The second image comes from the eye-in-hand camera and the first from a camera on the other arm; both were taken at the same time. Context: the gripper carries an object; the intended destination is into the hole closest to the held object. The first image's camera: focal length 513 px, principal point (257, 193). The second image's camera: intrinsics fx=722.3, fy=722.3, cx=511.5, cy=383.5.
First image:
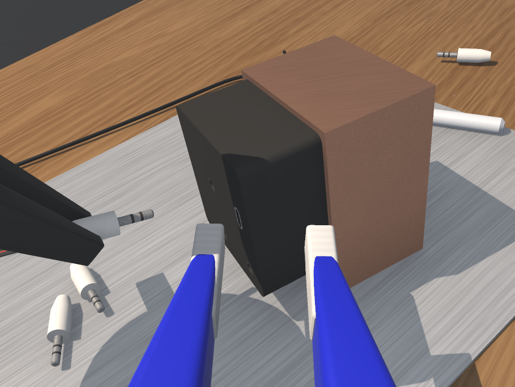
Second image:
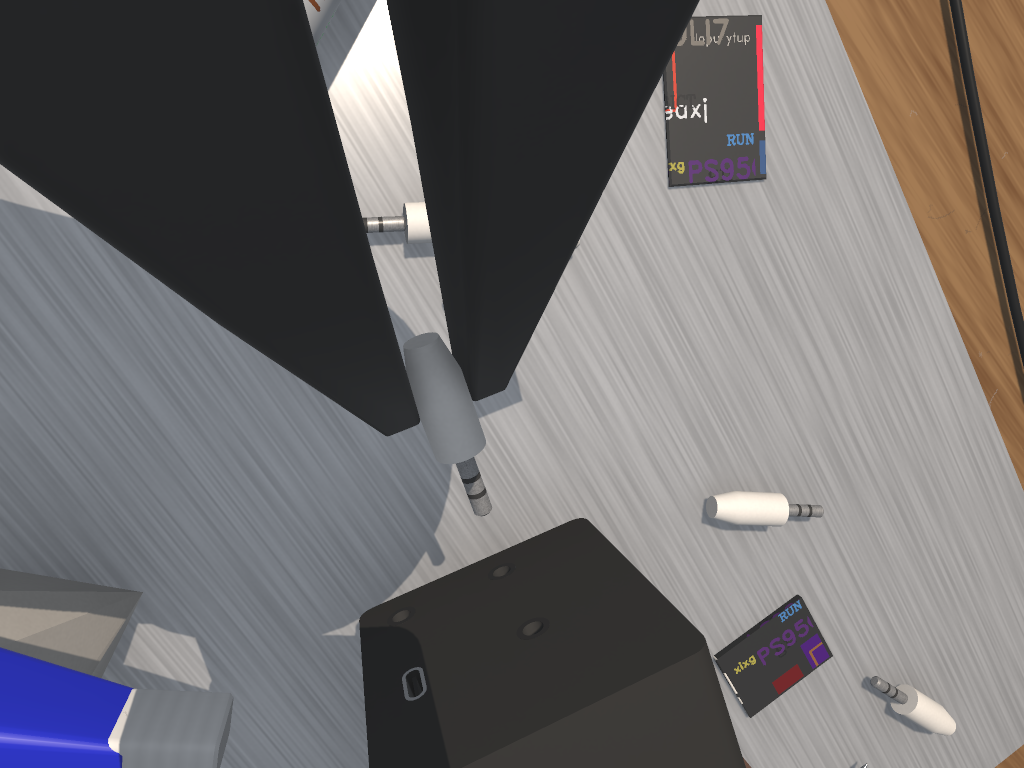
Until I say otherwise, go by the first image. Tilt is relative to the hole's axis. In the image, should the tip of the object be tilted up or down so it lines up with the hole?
up
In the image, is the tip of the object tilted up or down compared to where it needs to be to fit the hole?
down
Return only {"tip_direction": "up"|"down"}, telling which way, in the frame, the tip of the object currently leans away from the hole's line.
{"tip_direction": "down"}
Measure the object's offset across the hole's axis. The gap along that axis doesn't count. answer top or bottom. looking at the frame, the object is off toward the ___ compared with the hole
bottom
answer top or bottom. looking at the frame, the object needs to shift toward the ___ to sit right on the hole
top
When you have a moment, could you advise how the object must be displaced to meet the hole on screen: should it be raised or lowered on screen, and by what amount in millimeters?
Raised, 0.8 mm
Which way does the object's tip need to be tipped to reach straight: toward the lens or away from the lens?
Toward the lens, by 7°.
